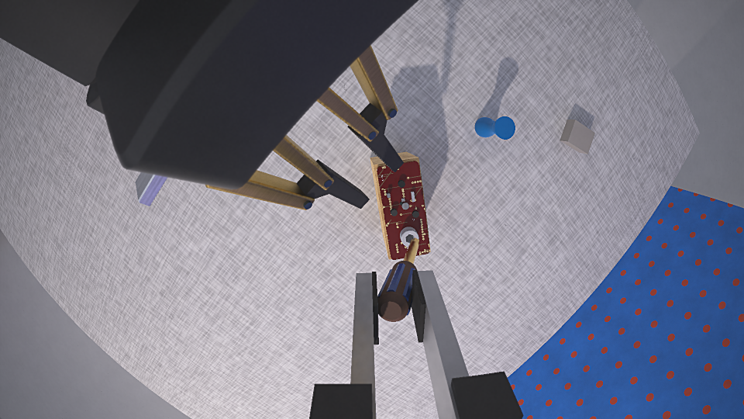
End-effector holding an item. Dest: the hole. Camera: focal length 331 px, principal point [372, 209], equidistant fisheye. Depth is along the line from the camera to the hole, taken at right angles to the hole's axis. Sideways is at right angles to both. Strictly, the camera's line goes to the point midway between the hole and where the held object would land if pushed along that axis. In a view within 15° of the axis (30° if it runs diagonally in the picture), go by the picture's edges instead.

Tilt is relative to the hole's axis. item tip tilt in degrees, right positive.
13

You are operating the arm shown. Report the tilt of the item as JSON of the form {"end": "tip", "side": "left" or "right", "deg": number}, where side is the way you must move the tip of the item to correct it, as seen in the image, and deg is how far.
{"end": "tip", "side": "left", "deg": 13}

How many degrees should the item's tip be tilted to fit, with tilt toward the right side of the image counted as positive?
-13°

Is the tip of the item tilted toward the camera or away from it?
away

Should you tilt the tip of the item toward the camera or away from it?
toward

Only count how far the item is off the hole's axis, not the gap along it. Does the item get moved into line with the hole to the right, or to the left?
left

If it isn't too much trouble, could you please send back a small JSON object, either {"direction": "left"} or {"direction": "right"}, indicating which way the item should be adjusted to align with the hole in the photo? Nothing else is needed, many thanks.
{"direction": "left"}

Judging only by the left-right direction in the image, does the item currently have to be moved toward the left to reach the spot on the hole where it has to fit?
Yes

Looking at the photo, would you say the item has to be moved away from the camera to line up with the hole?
Yes

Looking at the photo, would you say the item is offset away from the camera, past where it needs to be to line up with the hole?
No
